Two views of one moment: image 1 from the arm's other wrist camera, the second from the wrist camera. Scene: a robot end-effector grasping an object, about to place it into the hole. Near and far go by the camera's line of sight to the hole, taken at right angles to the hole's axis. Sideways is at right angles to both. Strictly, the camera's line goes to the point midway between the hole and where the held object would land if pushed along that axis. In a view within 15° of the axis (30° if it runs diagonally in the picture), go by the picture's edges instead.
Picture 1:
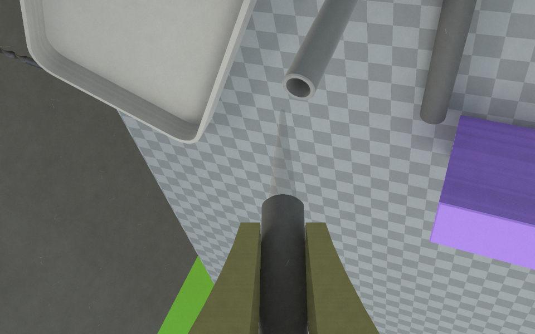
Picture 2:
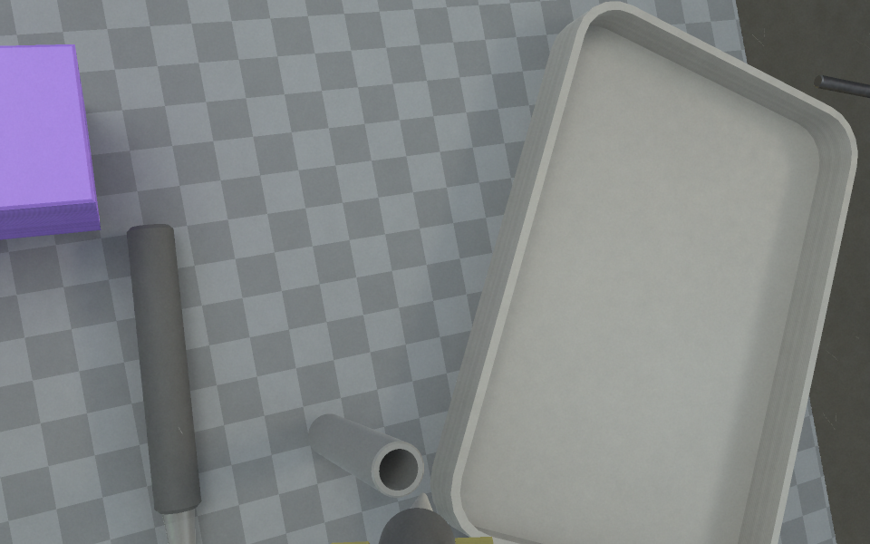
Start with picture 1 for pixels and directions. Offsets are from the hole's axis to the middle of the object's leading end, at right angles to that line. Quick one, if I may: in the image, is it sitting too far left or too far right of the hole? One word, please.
left
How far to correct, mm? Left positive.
-1.1 mm
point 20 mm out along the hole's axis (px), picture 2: (434, 487)
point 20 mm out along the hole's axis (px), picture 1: (274, 135)
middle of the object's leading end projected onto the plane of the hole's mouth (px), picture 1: (297, 80)
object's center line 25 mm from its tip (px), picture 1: (282, 182)
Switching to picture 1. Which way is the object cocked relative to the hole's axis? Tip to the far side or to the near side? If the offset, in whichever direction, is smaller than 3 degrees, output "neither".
far side
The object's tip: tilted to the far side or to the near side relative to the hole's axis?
far side
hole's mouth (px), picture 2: (398, 469)
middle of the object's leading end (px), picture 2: (422, 497)
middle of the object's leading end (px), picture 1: (282, 111)
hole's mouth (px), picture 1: (298, 87)
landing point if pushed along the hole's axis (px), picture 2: (400, 484)
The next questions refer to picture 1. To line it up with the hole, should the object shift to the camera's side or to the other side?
the other side
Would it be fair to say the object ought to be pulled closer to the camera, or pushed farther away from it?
pushed
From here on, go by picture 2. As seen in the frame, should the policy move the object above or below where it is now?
Above
